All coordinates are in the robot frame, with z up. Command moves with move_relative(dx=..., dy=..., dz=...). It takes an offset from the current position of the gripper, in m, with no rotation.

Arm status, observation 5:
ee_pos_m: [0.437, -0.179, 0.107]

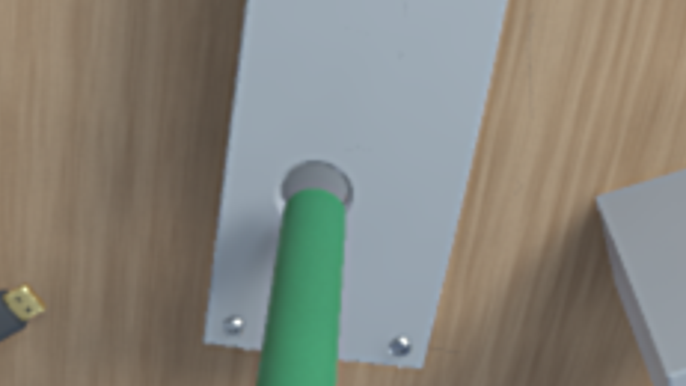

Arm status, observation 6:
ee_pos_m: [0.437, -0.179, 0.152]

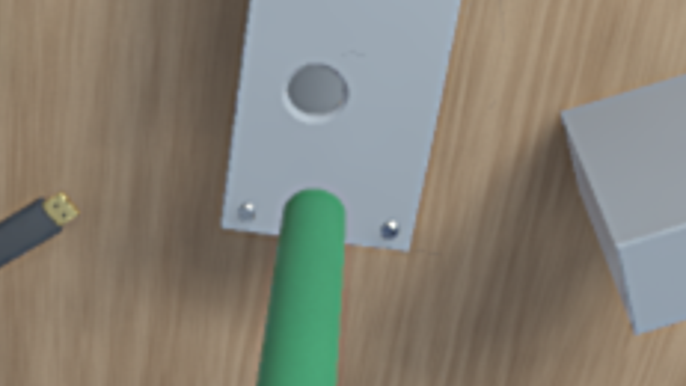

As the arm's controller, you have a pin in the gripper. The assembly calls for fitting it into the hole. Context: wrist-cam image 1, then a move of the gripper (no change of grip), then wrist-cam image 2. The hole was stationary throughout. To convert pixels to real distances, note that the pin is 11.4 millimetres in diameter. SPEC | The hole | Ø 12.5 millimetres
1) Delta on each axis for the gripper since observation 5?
[0.000, 0.000, 0.045]
